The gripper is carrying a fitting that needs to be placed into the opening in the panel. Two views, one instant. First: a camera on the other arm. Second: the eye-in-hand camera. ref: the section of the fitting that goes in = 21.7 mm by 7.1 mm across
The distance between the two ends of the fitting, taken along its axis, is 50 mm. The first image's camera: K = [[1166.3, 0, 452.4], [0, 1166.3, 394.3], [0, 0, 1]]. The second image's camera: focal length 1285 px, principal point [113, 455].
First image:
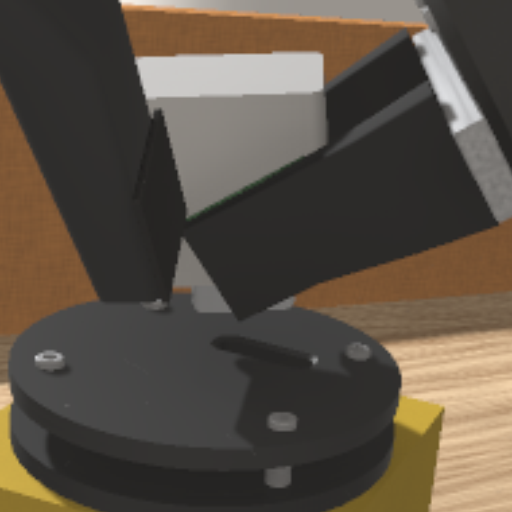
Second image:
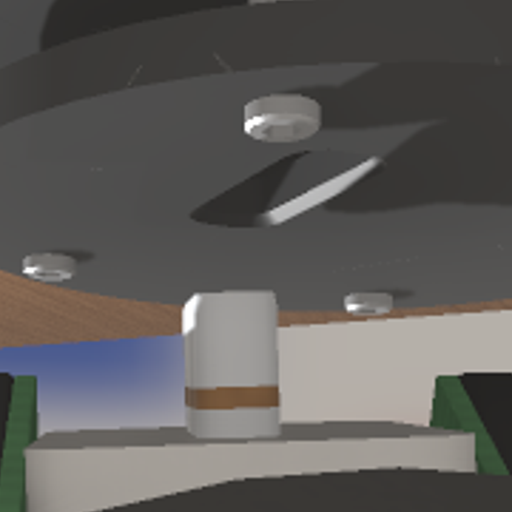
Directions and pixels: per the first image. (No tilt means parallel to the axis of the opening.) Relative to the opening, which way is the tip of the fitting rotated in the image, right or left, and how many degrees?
Right, 9 degrees
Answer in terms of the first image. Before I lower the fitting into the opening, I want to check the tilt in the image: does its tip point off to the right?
Yes
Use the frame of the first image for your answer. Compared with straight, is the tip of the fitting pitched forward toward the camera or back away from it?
The tip is pitched back away from the camera.
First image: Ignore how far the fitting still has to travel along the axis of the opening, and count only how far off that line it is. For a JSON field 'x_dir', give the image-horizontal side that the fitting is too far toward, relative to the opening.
left
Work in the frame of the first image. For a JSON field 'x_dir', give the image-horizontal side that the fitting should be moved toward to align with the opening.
right
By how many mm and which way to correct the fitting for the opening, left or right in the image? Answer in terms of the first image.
4.8 mm right
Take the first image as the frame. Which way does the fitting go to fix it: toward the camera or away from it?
Toward the camera, 4.5 mm.
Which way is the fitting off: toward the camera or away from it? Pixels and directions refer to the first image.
Away from the camera, 4.5 mm.
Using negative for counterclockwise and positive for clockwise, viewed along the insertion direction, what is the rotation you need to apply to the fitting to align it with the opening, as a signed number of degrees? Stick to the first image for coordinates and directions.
+22°
